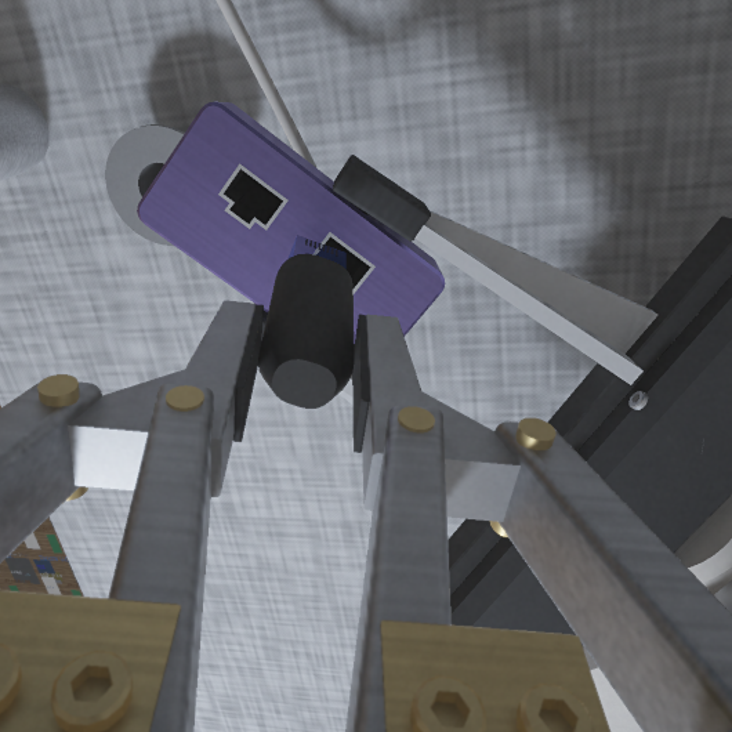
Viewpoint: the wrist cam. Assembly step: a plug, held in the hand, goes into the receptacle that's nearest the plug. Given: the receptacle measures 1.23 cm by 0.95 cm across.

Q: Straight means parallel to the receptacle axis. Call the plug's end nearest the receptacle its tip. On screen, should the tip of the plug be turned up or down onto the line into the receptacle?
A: down

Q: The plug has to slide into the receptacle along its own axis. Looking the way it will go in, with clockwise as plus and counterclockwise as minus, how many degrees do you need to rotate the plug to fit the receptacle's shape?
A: +15.8°

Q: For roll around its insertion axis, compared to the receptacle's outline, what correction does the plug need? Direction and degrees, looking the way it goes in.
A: Clockwise 15.8°

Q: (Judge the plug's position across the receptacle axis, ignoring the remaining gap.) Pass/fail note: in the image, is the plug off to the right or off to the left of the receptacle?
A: Off to the left

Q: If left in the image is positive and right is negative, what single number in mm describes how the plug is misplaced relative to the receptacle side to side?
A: +5.3 mm

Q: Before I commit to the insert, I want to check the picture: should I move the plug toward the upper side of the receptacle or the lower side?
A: Move it toward the lower side in the picture.

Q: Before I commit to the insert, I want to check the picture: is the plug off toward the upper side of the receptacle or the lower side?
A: It's off toward the upper side in the picture.

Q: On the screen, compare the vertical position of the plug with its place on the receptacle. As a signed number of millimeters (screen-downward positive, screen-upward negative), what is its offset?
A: -4.6 mm
